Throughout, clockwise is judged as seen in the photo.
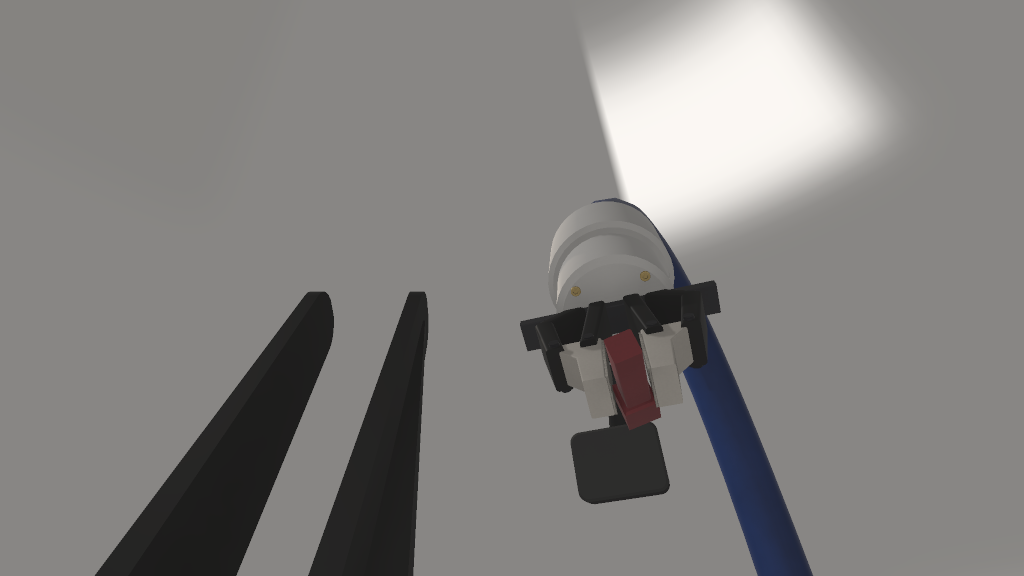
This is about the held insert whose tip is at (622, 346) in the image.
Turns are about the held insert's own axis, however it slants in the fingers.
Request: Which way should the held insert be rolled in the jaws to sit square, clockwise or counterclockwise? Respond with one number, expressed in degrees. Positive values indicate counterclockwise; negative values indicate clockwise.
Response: -13
